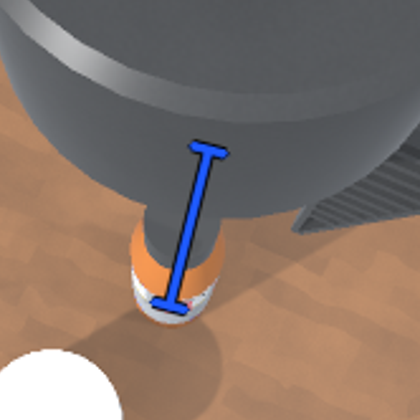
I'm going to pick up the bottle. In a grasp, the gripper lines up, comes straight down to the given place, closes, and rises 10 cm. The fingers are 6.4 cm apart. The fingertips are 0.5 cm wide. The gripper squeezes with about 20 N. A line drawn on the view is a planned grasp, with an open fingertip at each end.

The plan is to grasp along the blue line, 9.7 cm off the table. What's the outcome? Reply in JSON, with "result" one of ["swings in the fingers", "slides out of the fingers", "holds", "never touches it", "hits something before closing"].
{"result": "holds"}
